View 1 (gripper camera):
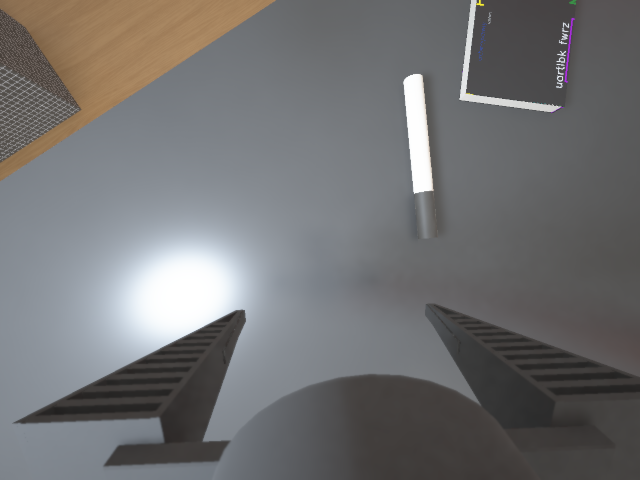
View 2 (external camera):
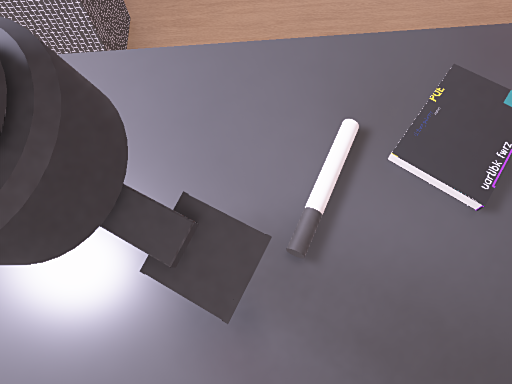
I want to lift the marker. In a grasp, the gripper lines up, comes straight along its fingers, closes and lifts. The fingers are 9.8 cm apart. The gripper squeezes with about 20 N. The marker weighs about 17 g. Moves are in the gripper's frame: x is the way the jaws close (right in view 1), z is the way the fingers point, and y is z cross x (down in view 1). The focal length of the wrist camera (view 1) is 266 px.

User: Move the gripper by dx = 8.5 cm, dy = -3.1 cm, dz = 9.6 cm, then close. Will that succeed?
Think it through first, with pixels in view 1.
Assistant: Open fingertips: (367, 222) and (479, 219)
Their height above the table: 0.9 cm
Way in: clear.
The fingers overlap it by 0.9 cm from their tips.
Width at the pads: 1.6 cm
Once gripped, the pads press on it head-on.
Weight: about 17 g
Center of mass: (420, 159)
The pads can hold that.
Answer: Yes.

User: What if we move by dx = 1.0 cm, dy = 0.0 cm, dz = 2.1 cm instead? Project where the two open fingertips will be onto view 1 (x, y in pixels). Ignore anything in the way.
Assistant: (270, 296) and (427, 291)

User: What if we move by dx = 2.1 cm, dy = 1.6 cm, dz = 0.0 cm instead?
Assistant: (286, 339) and (460, 333)
